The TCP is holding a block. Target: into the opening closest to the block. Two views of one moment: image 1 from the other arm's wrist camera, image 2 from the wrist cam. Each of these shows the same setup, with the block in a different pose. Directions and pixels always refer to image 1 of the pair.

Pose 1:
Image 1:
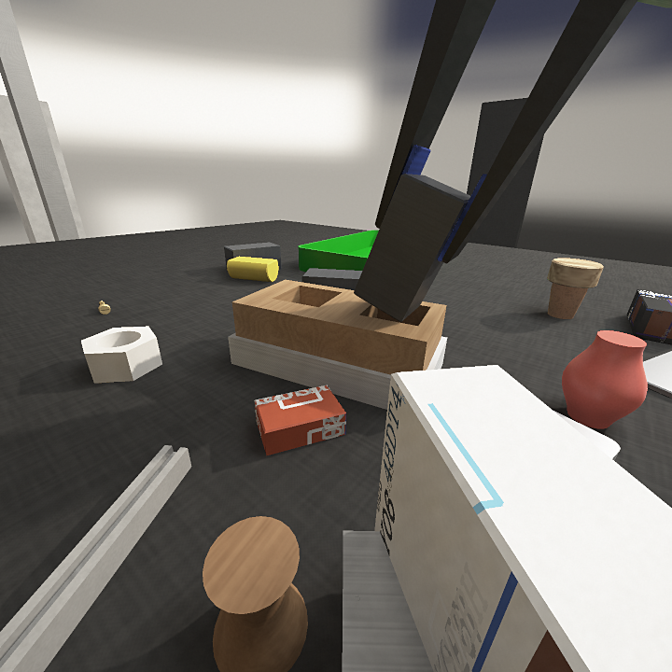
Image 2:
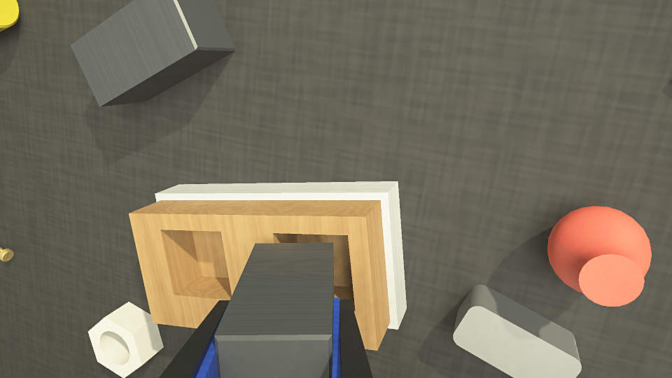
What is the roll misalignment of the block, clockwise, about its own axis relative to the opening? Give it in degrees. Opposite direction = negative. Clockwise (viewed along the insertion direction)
5
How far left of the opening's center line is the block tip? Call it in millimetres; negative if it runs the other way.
4.9
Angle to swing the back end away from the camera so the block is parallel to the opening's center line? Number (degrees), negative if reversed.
7
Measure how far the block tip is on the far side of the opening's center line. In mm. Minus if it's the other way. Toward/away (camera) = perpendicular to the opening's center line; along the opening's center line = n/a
1.0
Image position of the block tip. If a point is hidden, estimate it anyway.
(387, 300)
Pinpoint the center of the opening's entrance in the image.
(396, 310)
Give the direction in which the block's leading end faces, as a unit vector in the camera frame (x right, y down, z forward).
[-0.31, 0.77, 0.55]
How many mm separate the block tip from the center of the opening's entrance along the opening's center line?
4.5 mm

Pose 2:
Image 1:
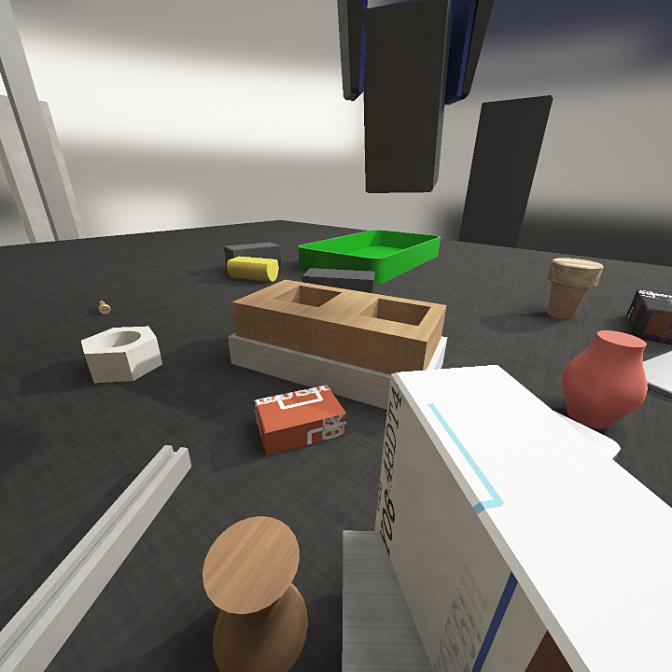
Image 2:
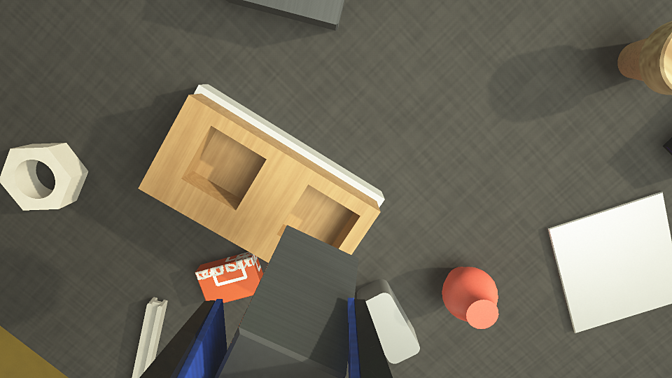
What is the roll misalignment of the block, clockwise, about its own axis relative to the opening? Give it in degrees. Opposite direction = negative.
-7
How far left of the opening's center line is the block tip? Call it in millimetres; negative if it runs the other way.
2.5
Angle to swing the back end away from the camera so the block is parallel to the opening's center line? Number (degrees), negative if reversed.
8
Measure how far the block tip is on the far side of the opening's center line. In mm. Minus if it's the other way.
1.2
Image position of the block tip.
(403, 187)
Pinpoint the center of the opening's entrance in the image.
(396, 310)
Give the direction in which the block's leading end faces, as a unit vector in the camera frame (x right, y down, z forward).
[0.07, 0.84, 0.53]
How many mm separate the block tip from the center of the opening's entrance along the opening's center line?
57.0 mm

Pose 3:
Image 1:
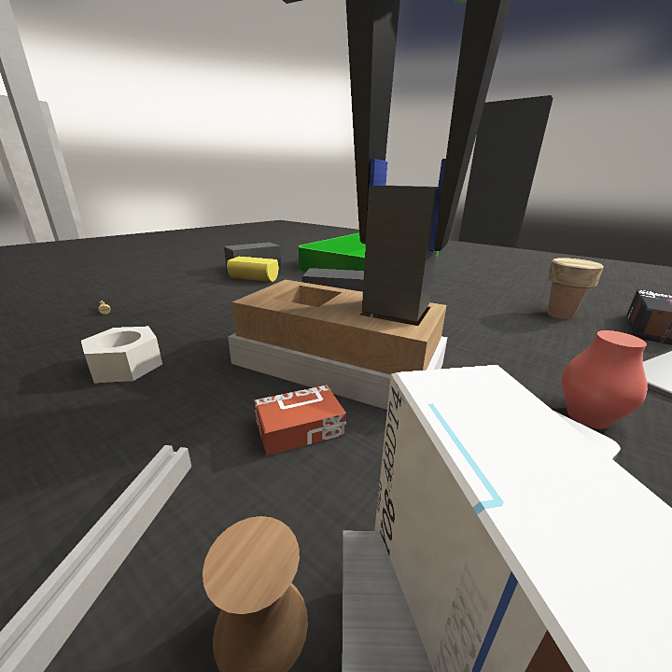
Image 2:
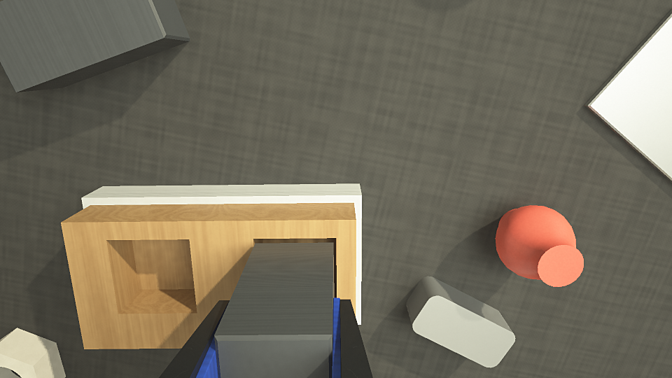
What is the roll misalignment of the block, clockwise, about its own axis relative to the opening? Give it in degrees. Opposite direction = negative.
0
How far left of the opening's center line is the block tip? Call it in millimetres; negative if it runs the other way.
0.0
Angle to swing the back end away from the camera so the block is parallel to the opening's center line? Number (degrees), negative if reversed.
0
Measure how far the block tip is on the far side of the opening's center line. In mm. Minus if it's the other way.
0.0
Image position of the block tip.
(396, 309)
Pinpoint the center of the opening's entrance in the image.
(396, 310)
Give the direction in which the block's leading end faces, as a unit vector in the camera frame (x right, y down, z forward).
[-0.02, 0.91, 0.42]
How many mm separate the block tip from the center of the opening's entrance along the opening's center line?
0.9 mm

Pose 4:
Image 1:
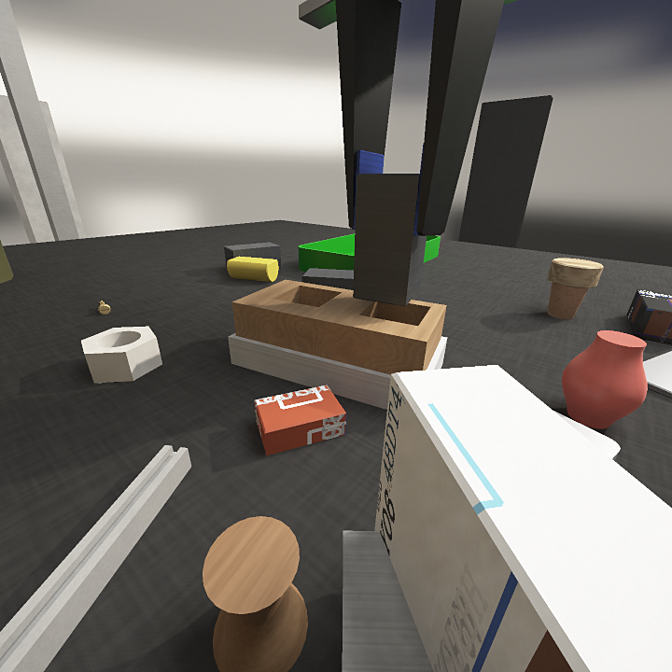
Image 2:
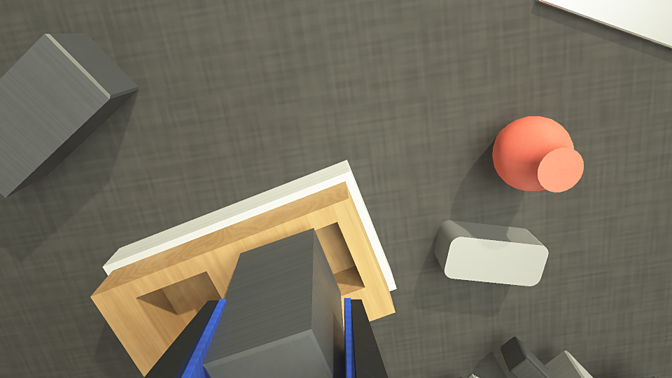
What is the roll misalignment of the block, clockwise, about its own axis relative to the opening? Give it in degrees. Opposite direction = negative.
1
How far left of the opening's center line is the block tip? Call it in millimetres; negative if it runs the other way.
5.3
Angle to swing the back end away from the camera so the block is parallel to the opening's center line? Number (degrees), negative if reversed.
0
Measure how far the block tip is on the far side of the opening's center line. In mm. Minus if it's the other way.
6.7
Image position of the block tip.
(387, 295)
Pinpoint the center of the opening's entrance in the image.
(396, 310)
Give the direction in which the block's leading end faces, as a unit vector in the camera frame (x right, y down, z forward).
[-0.01, 0.91, 0.42]
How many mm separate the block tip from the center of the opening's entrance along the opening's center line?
5.7 mm

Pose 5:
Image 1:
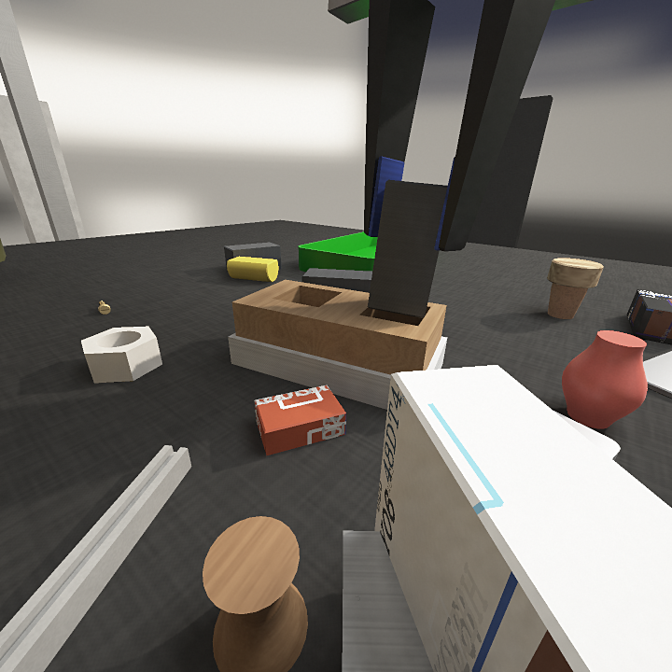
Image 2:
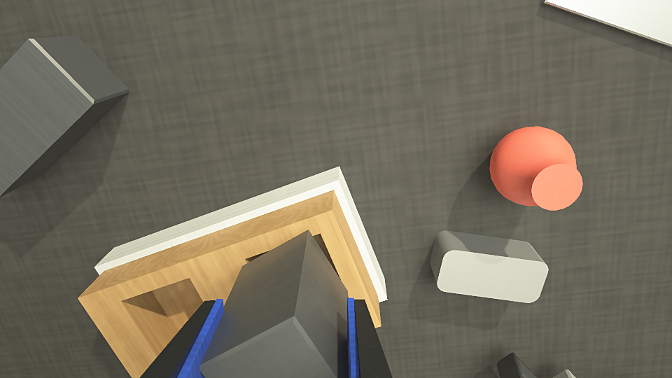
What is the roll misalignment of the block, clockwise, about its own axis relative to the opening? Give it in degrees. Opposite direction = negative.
-9
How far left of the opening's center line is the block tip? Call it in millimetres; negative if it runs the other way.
-0.7
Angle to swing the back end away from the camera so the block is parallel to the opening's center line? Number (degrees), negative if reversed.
-3
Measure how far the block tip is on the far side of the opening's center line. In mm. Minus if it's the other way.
2.1
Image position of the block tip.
(398, 306)
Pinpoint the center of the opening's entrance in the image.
(396, 310)
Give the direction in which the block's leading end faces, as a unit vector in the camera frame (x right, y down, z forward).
[-0.10, 0.92, 0.38]
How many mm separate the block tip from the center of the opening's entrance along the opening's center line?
1.8 mm
